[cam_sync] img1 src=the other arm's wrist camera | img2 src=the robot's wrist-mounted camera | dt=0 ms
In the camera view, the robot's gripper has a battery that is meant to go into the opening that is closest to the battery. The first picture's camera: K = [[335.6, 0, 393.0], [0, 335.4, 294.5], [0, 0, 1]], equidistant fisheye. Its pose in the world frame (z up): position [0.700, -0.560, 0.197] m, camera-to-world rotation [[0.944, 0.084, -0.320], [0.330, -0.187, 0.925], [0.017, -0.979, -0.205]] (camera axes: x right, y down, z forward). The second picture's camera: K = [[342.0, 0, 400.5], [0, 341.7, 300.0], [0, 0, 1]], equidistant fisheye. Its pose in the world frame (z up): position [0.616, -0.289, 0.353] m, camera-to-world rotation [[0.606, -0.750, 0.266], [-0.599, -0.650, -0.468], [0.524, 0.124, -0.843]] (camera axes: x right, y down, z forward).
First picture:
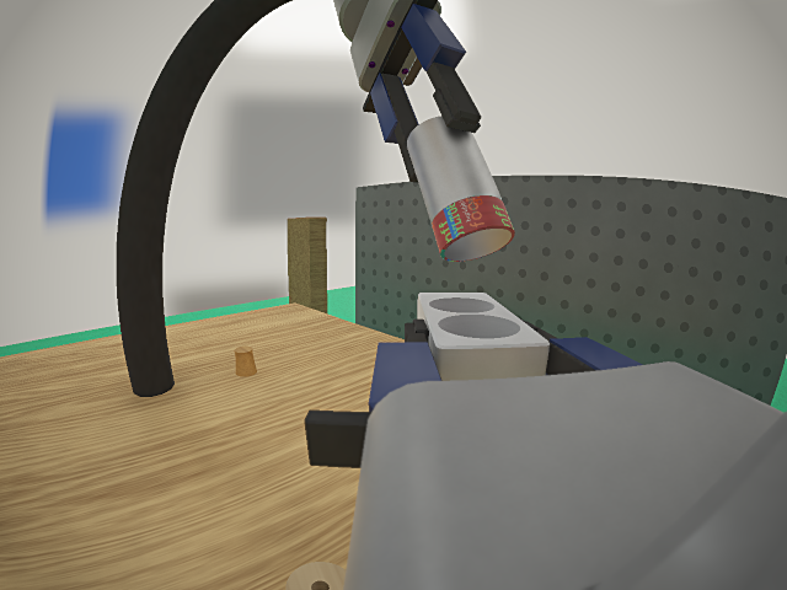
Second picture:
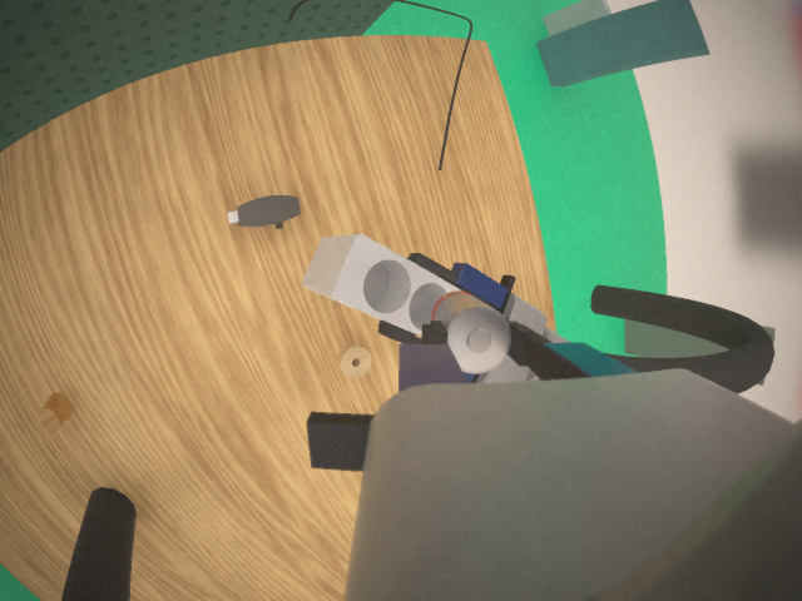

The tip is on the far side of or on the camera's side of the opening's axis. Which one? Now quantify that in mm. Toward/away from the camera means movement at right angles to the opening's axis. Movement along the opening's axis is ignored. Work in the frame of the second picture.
2.5 mm to the camera's side
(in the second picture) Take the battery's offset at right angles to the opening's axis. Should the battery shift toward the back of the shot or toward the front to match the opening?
Toward the back
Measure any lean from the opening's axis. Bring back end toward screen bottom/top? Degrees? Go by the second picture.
Toward screen top, 8°
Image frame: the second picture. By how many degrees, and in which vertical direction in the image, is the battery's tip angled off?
8° up
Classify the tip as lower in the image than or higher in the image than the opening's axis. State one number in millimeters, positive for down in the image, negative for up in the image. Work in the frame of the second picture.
+1.0
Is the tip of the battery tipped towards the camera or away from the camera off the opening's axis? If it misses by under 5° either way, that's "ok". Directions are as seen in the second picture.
Away
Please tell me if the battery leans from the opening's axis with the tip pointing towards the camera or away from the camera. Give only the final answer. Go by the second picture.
Away
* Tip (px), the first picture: [478, 245]
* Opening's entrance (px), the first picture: [479, 325]
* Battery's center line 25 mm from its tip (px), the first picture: [461, 196]
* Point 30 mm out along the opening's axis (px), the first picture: [482, 255]
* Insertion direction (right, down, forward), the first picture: [0.00, 0.98, 0.20]
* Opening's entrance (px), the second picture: [430, 307]
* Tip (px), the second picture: [457, 316]
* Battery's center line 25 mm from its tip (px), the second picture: [464, 324]
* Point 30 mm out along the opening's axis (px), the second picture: [456, 314]
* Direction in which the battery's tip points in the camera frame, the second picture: [0.00, -0.14, 0.99]
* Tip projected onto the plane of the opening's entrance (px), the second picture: [426, 308]
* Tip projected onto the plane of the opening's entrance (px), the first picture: [474, 323]
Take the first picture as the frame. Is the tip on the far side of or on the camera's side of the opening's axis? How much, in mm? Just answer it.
1.9 mm to the far side
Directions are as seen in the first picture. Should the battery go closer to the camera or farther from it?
Closer
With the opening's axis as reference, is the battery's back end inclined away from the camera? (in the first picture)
Yes
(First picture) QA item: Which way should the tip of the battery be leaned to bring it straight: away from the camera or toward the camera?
The tip should be leaned 25° away from the camera.
